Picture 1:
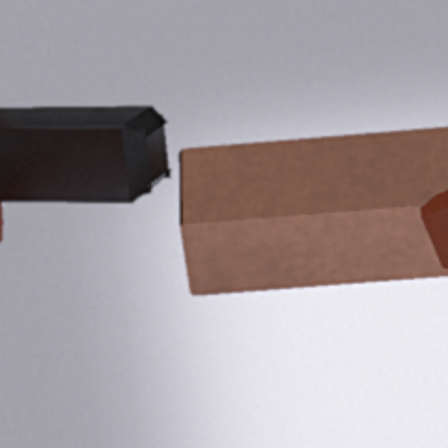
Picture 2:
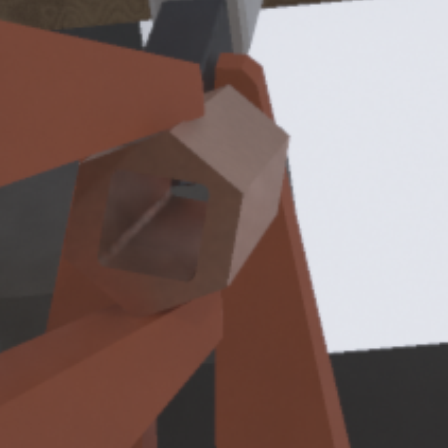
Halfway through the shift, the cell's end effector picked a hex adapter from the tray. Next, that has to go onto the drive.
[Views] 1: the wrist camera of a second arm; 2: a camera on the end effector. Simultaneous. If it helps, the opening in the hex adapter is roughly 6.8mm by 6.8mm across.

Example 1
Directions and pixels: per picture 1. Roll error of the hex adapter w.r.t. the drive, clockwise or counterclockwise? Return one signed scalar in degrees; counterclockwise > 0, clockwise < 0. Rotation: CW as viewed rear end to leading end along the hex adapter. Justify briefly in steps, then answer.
Across its leading end, its midline runs from (183, 148) to (194, 292)
Matched to the drive, that would run from (181, 150) to (196, 288)
So it's rolled about 15° clockwise
Final answer: -15
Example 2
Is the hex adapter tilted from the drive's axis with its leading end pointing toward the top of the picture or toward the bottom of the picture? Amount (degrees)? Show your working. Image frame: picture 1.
Leading end at (188, 220)
10 mm back along its center line: (315, 210)
If it were straight, that would be at (309, 221)
The difference has a component of 11.2 px toward the top of the picture
At about 13.06 px/mm, that's 11.2 / 13.06 = 0.9 mm
Its rear end leans asin(0.9 / 10) = 5° that way, so its leading end points toward the bottom of the picture
Final answer: down, 5°
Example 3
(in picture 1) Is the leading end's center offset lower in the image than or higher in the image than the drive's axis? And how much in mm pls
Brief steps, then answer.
Leading end at (188, 220), drive at (158, 153)
Gap along the axis ≈ 1.9 mm
Pushed straight on, it lands at (166, 220)
Its miss has a component of 66.1 px toward the bottom of the picture
Scale that way ≈ 12.84 px/mm
Offset = 66.1 / 12.84 = 5.1 mm
Final answer: lower, 5.1 mm
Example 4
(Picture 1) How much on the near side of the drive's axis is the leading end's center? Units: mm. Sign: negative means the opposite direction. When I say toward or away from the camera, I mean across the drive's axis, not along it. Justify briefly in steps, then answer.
Picture 1: leading end at (188, 220), drive at (158, 153)
Picture 2: leading end at (216, 161), drive at (153, 160)
Let g be the gap along the axis, d the offset away from picture 1's camera, and s the offset downward in picture 1
s ≈ 5.2 mm
In picture 1 it looks 2.4 mm out along the axis: 0.92 g + 0.4 d - 0.01 s = 2.4
In picture 2 it looks -1.4 mm out along the axis: 0.44 g - 0.89 d - 0.11 s = -1.4
Solving: g = 1.9 mm, d = 1.9 mm
Final answer: -1.9
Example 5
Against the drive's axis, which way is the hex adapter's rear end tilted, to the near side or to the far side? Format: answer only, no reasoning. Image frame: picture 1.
far side
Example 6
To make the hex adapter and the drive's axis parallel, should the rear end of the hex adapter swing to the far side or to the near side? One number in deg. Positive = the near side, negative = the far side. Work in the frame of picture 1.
16
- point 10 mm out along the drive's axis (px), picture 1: (278, 153)
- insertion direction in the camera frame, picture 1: [-0.93, 0.03, 0.35]
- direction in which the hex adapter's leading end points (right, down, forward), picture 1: [-0.99, 0.09, 0.07]
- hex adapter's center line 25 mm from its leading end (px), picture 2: (165, 213)
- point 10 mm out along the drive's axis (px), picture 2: (135, 213)
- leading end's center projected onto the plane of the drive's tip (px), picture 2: (218, 152)
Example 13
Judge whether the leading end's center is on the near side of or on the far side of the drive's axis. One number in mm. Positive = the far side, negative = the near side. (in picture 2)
-2.3
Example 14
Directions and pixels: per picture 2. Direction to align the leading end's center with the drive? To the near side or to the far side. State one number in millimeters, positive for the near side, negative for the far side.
-2.3
